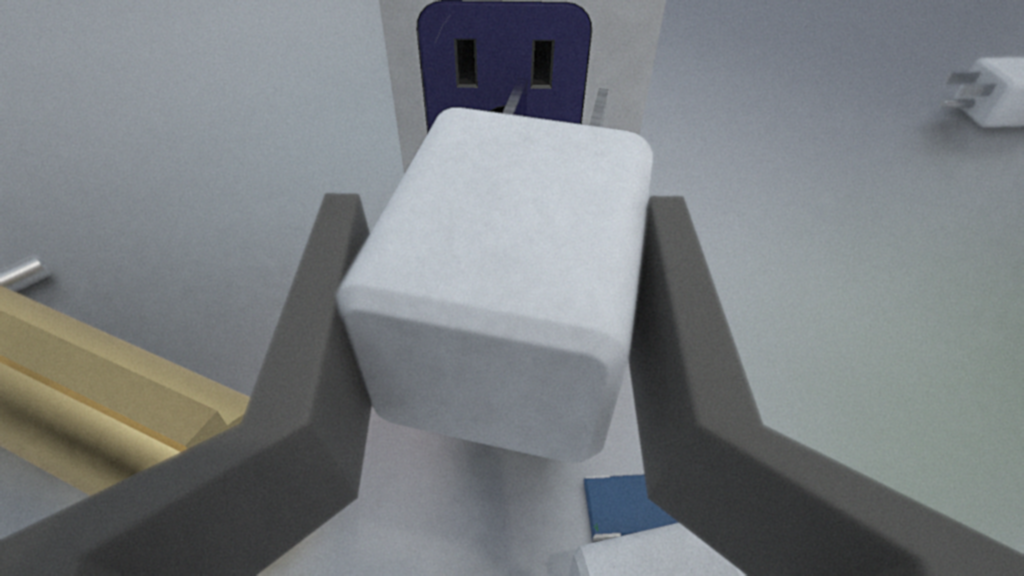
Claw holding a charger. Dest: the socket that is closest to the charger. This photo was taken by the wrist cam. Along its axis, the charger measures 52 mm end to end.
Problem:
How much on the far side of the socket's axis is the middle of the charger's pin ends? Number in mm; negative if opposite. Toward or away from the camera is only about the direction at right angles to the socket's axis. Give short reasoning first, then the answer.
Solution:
Leading end at (559, 128), socket at (504, 92)
Gap along the axis ≈ 8.1 mm
Pushed straight in, it lands at (556, 103)
Its miss has a component of 14.0 px to the far side
Scale that way ≈ 5.28 px/mm
Offset = 14.0 / 5.28 = 2.7 mm
Answer: +2.7
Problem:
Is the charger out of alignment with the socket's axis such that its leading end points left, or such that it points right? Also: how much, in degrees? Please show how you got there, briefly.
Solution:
Leading end at (559, 128)
50 mm back along its center line: (480, 377)
If it were straight, that would be at (587, 379)
The difference has a component of 107.1 px left
At about 9.15 px/mm, that's 107.1 / 9.15 = 11.7 mm
Its rear end leans asin(11.7 / 50) = 14° that way, so its leading end points right
Answer: right, 14 degrees
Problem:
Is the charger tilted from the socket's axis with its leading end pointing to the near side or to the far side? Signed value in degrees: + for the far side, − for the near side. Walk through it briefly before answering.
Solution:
If it were straight, the charger would be seen about 32° from end-on
It's seen about 34° from end-on
Its rear end leans 34 - 32 = 2° to the far side, so its leading end points to the near side
Answer: -2
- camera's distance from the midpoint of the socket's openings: 10.6 cm
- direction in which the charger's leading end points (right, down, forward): [0.23, -0.73, 0.64]
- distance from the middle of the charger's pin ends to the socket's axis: 9.5 mm
